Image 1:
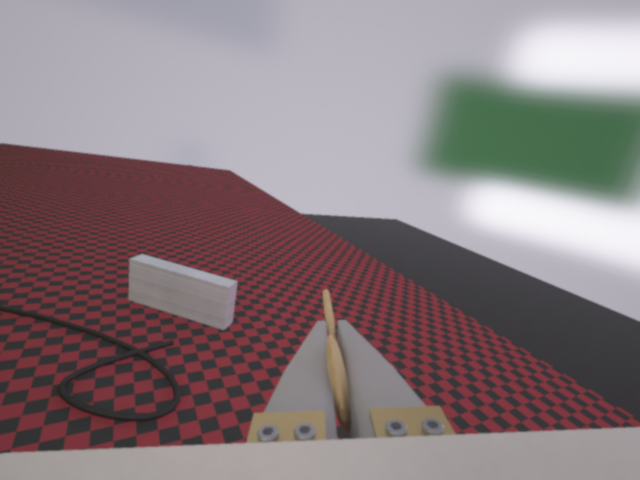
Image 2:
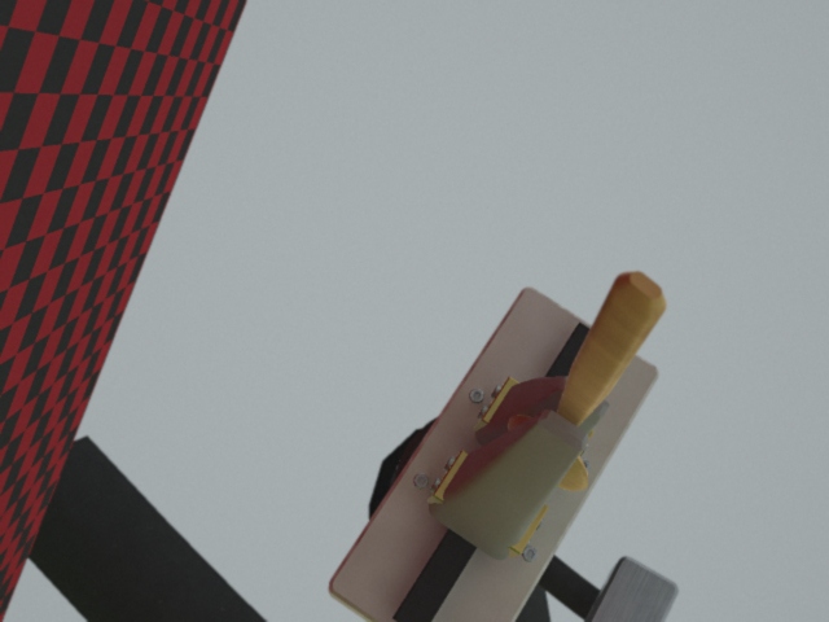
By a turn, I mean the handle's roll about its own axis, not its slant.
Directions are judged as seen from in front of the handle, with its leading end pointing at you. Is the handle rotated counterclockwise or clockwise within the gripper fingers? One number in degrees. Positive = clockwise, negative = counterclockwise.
9
